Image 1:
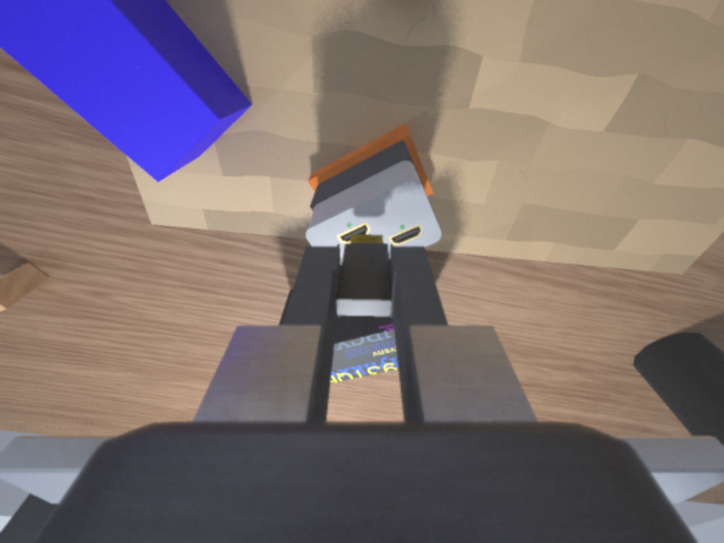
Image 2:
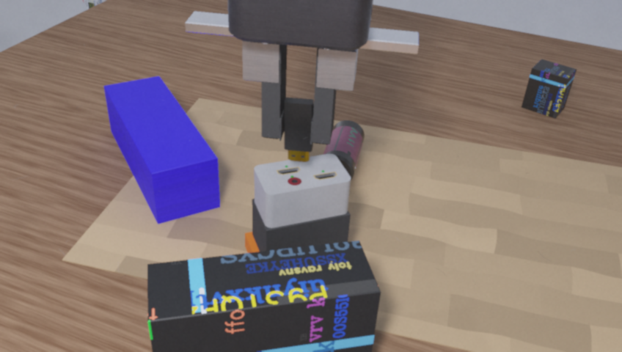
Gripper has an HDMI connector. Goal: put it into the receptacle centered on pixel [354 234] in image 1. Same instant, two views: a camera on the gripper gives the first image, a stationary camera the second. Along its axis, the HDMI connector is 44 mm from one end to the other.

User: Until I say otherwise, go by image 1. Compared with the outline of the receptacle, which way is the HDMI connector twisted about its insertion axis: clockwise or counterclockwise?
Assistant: It's twisted clockwise.

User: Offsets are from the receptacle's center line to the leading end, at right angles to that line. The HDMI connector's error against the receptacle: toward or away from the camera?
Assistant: Toward

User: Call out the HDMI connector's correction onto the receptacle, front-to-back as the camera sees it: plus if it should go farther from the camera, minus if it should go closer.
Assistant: +3 mm

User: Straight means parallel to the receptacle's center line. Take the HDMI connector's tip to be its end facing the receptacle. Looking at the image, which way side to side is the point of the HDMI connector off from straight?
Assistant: Right

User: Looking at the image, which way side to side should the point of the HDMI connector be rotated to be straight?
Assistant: Left

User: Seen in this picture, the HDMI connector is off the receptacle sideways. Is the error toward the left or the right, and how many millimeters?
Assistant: Toward the right, 6 mm
